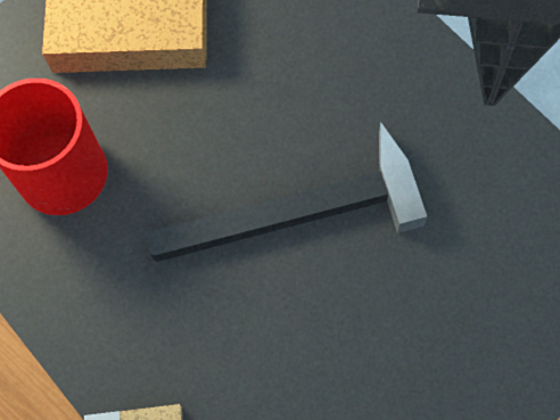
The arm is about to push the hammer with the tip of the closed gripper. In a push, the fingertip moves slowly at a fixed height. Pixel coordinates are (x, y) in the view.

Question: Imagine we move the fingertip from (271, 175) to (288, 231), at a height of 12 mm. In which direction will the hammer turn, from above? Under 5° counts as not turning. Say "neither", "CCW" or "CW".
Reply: CCW
